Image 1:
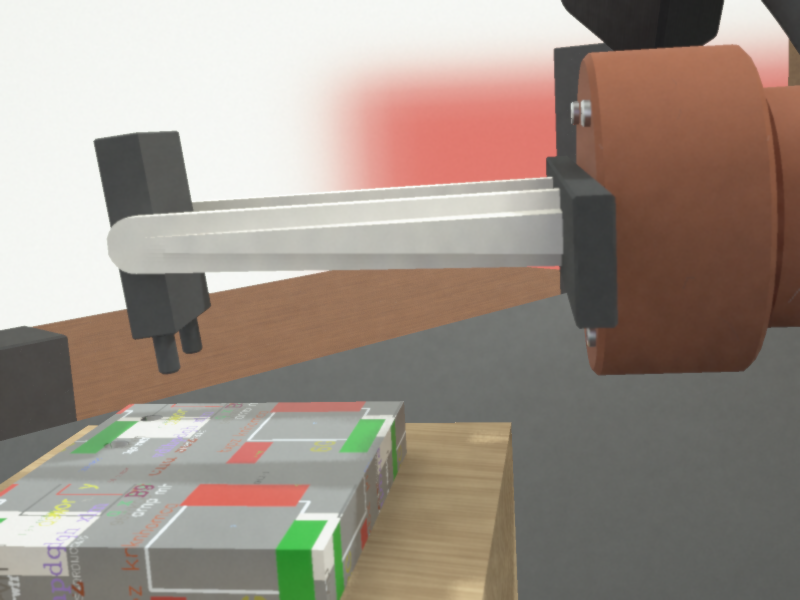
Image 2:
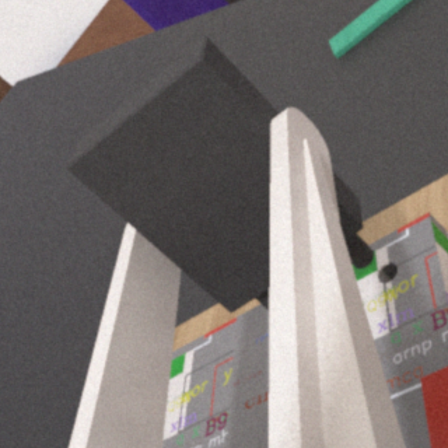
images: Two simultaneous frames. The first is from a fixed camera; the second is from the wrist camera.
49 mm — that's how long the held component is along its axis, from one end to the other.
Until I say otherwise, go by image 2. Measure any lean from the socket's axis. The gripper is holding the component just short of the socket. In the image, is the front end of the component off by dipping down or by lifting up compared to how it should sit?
down
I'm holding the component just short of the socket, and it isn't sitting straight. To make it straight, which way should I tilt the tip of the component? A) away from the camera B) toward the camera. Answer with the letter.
A
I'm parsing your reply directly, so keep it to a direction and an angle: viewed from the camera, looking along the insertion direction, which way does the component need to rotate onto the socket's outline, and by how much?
clockwise 6°
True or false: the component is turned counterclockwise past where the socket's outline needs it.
True
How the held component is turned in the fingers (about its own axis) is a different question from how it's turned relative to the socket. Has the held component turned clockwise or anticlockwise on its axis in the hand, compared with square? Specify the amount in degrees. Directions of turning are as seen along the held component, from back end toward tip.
3 deg anticlockwise
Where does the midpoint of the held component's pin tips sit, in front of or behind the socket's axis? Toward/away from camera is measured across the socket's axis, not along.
in front
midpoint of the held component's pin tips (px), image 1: (182, 361)
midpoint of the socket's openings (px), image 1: (134, 430)
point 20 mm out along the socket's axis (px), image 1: (125, 340)
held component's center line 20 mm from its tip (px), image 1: (164, 271)
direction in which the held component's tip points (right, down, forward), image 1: [0.15, 0.98, 0.16]
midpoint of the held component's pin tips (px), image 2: (325, 286)
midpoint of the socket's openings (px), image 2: (349, 292)
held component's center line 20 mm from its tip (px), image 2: (254, 218)
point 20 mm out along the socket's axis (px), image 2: (288, 238)
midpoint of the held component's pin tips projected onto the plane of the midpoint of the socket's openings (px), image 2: (370, 325)
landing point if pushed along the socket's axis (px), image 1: (188, 424)
